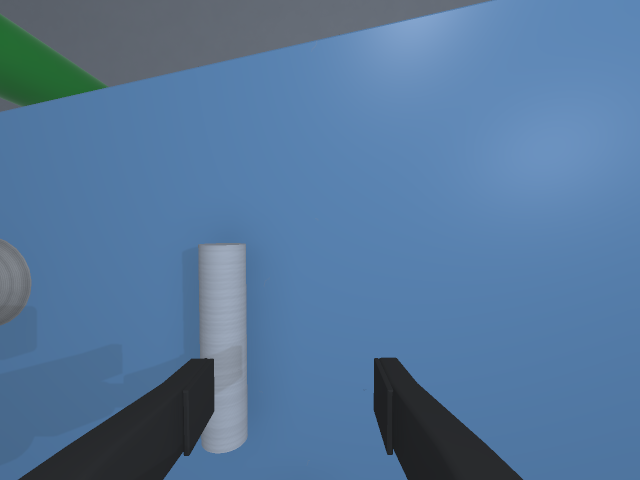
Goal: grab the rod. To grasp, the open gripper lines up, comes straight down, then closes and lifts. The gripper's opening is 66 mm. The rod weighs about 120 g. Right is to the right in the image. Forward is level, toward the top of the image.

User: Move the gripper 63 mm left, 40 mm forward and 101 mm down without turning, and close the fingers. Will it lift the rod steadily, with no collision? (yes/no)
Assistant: no
